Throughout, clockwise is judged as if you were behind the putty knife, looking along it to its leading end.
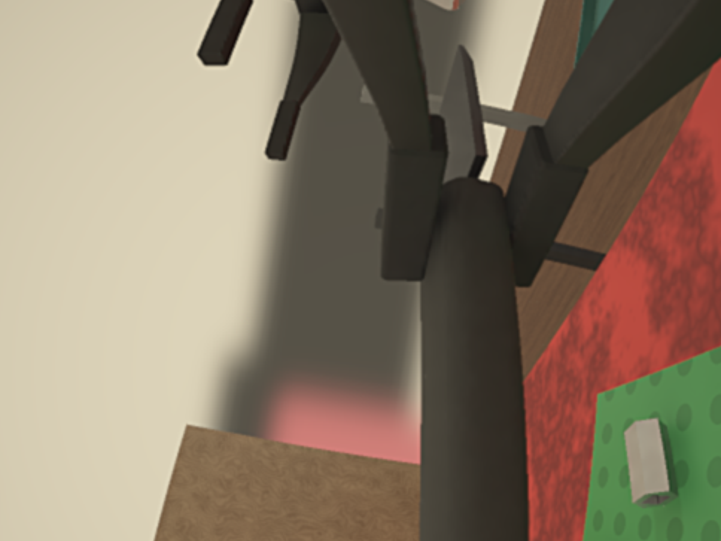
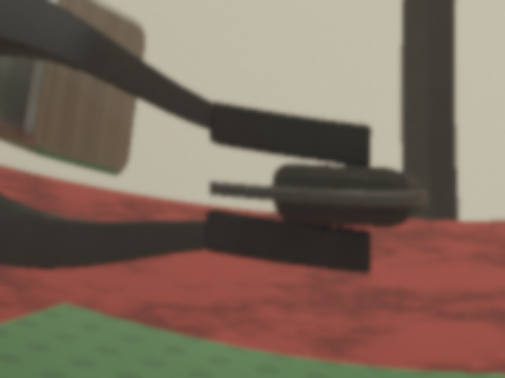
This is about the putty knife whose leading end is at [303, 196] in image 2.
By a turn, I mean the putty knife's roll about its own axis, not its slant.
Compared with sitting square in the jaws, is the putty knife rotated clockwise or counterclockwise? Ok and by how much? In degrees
Clockwise, 4°
